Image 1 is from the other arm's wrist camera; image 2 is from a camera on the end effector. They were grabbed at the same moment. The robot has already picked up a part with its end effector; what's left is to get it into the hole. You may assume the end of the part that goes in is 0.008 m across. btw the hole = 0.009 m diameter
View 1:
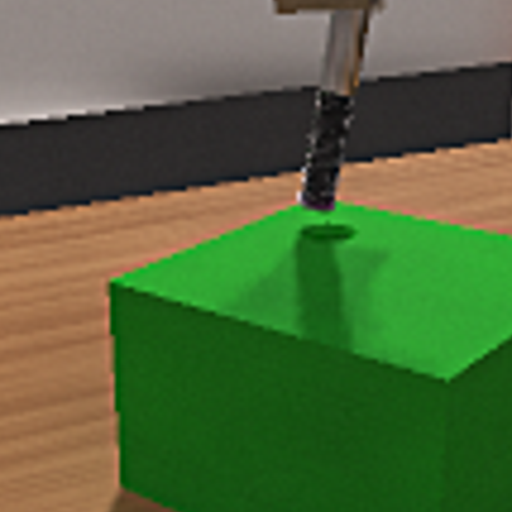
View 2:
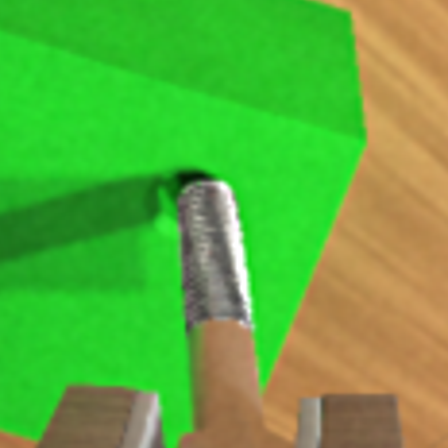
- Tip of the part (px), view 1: (316, 207)
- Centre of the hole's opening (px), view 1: (327, 232)
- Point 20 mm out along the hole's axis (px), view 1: (328, 138)
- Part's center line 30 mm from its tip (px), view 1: (341, 64)
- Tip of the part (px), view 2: (207, 201)
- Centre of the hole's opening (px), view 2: (189, 205)
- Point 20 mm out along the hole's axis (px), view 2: (175, 295)
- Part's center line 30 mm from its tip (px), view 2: (223, 377)
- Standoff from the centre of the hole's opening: 4.3 mm
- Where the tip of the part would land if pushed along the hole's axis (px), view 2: (209, 184)
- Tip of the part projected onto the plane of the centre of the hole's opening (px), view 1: (316, 227)

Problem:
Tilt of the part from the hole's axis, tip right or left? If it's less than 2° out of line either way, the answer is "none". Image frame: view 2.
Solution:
Left

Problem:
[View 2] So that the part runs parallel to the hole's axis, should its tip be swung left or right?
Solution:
Right

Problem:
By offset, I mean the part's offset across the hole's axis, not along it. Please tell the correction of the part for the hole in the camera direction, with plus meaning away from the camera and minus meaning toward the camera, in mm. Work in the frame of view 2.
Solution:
+3.9 mm

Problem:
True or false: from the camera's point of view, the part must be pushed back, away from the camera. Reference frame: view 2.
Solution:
True

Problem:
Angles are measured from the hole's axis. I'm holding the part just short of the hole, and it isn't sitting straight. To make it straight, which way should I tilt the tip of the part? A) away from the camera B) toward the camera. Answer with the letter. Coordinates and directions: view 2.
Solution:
A

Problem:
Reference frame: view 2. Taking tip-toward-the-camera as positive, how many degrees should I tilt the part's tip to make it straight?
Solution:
-7 degrees

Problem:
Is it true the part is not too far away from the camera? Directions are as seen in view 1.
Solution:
No

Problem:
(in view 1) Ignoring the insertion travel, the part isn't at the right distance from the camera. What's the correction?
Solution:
Bring it closer to the camera.

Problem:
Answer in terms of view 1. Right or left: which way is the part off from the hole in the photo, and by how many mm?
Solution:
Left, 2.5 mm

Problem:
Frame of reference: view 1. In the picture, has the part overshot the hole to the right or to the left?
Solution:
It has overshot to the left.
